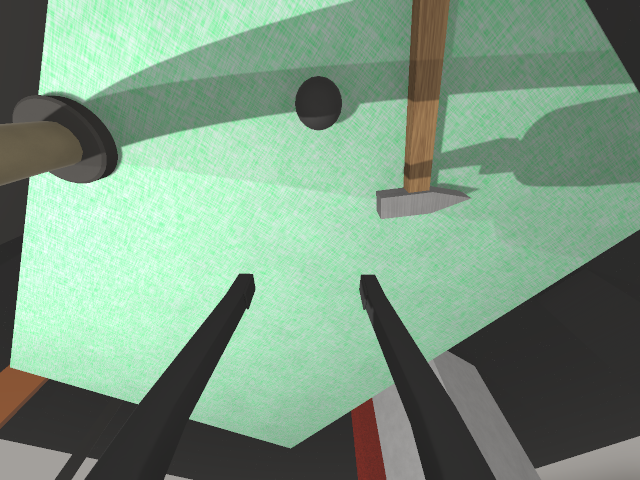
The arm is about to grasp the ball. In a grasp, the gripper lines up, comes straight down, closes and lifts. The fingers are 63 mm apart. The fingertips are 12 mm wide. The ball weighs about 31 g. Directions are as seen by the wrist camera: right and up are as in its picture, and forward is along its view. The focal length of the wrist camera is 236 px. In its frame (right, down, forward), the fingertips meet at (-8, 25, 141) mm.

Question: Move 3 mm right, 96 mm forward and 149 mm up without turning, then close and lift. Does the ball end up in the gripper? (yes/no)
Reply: yes
